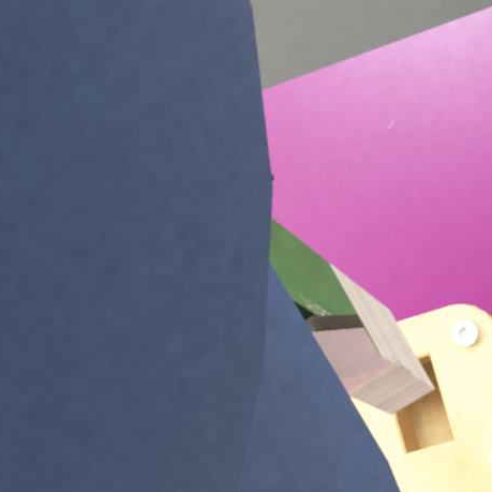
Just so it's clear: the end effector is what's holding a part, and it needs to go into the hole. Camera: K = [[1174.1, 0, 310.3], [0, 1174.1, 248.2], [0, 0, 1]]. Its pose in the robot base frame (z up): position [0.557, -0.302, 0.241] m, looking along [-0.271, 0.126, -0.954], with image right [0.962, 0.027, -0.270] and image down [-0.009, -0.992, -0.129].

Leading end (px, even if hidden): [391, 362]
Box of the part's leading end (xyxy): [352, 314, 431, 411]
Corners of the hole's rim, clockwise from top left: [382, 369], [429, 354], [454, 440], [406, 453]
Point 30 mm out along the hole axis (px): [381, 403]
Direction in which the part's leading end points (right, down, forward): [0.31, 0.24, 0.92]
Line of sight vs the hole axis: 11°

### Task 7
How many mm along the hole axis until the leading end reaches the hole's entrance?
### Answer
Unclear from nearly end-on: probably 21 to 43 mm. A side view would help.
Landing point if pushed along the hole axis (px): [420, 367]

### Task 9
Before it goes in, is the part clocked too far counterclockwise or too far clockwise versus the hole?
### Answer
counterclockwise

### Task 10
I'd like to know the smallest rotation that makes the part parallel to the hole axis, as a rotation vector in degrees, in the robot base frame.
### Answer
[7, 3, 0]

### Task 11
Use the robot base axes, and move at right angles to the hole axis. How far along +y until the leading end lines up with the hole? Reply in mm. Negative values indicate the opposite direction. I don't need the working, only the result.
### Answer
-6.3

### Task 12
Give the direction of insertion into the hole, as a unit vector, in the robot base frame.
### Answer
[0.00, 0.00, -1.00]

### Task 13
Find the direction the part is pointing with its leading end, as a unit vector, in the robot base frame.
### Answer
[0.04, -0.11, -0.99]

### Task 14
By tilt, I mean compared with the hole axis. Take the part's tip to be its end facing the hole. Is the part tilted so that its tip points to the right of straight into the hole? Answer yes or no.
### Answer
yes

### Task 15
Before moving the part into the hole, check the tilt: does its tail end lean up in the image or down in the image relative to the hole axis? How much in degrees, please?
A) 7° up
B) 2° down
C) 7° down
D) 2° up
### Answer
A

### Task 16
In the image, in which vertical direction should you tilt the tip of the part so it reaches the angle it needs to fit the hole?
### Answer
Up

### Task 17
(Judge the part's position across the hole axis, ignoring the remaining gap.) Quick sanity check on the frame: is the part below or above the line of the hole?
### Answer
Above

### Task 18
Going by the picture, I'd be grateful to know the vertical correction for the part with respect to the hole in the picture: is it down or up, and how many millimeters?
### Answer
Down, 6.3 mm
